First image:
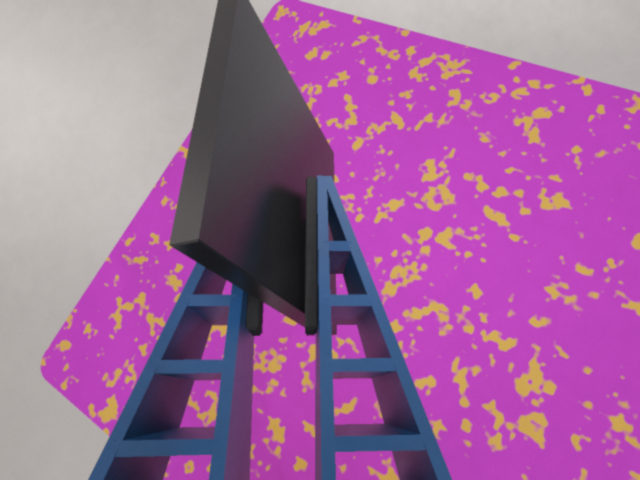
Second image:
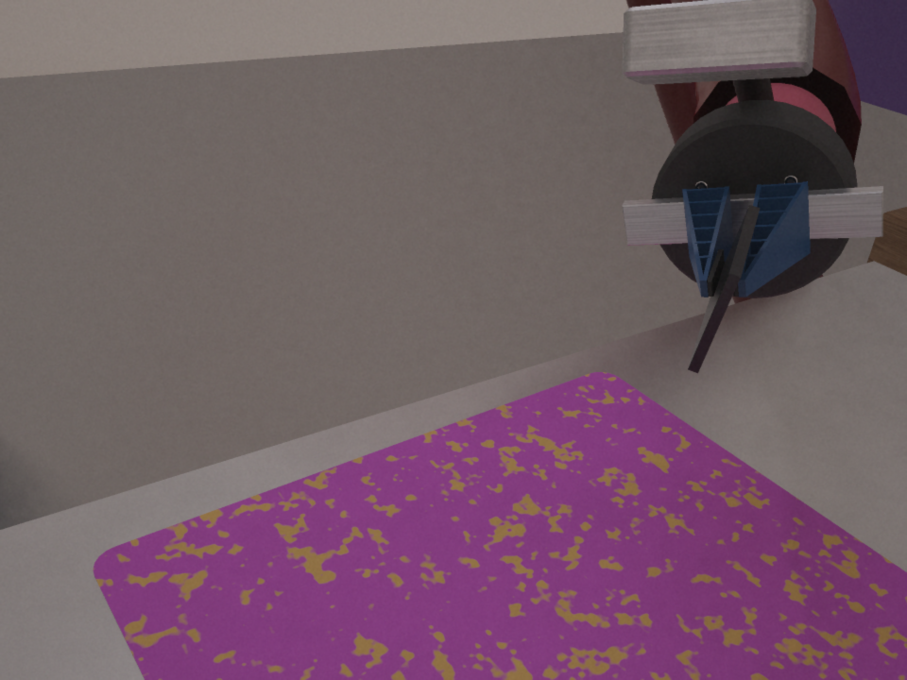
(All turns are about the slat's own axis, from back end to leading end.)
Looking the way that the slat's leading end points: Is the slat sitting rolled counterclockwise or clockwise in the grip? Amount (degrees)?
24° counterclockwise
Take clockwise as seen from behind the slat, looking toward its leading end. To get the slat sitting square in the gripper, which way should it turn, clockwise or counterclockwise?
Clockwise
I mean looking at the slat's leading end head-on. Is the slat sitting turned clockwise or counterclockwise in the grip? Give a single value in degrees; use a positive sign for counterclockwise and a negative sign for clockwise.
-24
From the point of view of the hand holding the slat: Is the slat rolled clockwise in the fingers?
No
